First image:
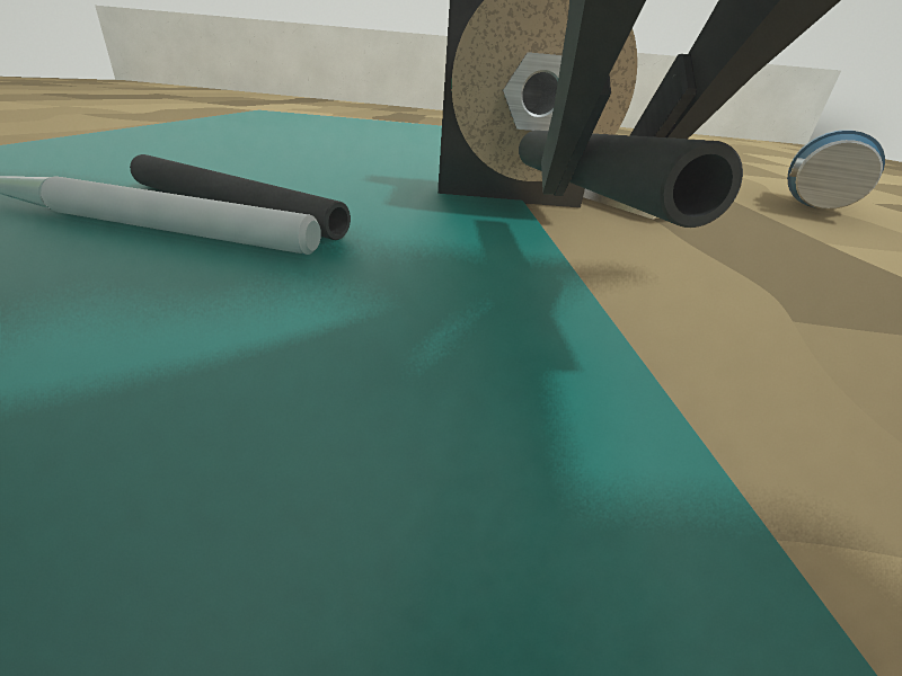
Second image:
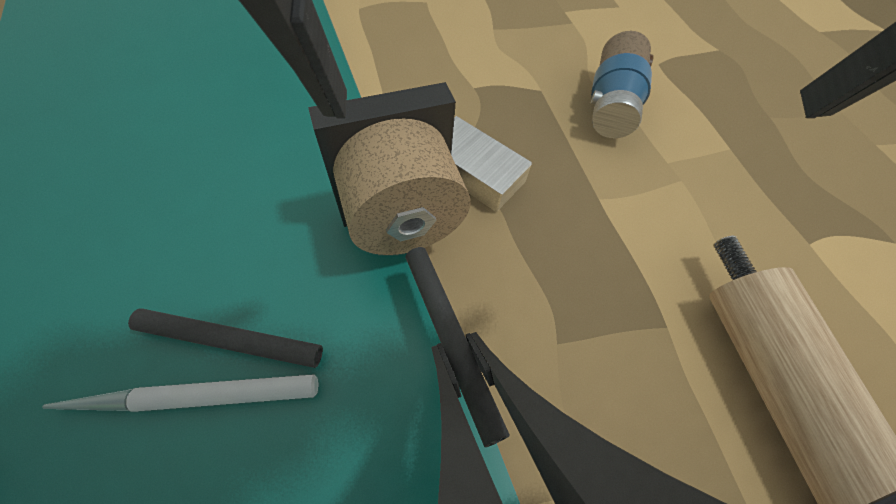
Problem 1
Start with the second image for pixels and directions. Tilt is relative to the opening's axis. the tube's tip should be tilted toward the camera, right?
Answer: yes
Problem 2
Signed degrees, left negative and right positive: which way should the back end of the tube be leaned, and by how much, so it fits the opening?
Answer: -4°
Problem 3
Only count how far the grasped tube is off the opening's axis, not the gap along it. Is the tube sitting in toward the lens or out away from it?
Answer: out
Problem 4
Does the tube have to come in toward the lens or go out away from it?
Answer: in
